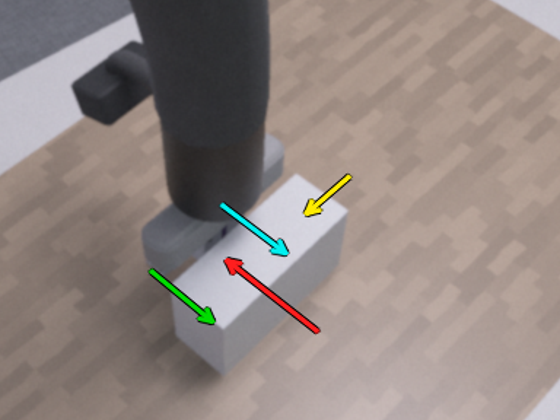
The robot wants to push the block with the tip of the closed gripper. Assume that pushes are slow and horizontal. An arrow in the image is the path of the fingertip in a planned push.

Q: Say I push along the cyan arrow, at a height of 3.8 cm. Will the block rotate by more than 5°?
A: Yes.
